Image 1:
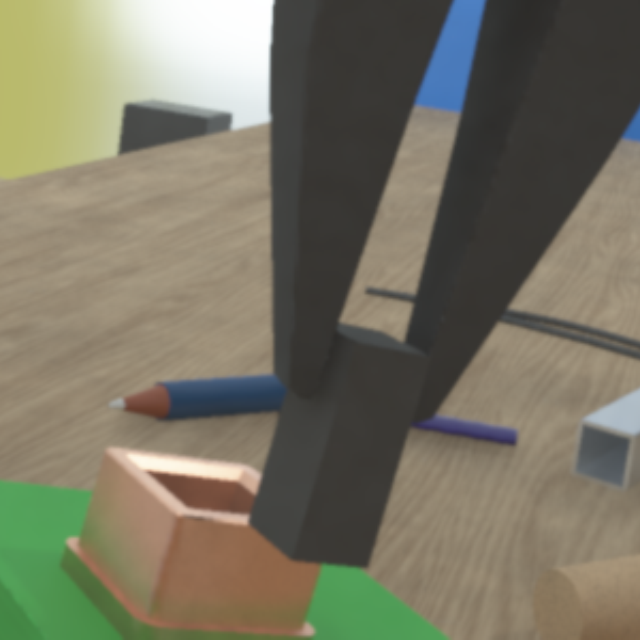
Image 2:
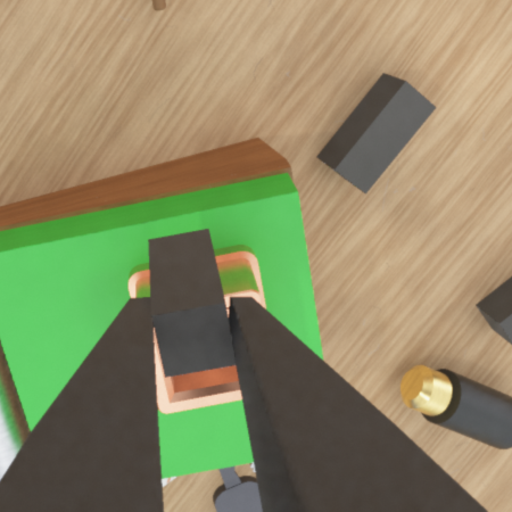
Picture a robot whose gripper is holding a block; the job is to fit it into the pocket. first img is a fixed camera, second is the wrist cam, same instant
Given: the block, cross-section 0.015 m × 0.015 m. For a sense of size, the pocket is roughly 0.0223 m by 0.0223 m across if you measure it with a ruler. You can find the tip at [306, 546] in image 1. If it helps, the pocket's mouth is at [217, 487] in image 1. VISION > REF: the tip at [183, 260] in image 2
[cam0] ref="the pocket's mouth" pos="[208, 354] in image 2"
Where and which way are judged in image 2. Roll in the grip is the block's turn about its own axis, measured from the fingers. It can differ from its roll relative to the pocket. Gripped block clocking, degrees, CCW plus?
+11°

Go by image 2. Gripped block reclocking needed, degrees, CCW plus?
-11°

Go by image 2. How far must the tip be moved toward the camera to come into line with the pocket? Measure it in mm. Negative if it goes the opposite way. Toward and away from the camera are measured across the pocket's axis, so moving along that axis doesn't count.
-28.9

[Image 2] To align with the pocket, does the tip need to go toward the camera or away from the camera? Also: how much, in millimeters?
Away, 28.9 mm

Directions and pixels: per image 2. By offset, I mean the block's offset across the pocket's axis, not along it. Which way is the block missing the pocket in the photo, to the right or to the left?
It's missing it to the left.

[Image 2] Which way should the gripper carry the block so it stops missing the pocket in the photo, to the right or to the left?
It should carry it to the right.

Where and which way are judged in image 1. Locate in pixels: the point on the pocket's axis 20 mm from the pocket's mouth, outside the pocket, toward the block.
[249, 381]

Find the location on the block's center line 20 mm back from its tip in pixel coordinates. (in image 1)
[341, 429]

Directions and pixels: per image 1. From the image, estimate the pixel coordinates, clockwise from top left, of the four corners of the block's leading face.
[246, 523], [321, 532], [367, 569], [291, 561]

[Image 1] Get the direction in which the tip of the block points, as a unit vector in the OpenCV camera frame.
[-0.28, 0.96, 0.02]

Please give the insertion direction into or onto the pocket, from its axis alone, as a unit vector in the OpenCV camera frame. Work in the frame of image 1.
[-0.28, 0.96, 0.02]

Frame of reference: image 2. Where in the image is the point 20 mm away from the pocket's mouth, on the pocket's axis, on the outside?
[215, 402]

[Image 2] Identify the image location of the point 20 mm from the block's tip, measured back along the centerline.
[189, 301]

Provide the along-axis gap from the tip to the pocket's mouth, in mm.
1.5 mm

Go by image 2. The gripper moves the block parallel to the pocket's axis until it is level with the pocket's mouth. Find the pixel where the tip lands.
[183, 257]

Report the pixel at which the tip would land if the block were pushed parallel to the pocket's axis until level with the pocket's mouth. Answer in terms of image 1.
[304, 555]

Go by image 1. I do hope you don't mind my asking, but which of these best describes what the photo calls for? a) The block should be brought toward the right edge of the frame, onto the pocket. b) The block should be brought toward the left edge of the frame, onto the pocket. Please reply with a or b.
b
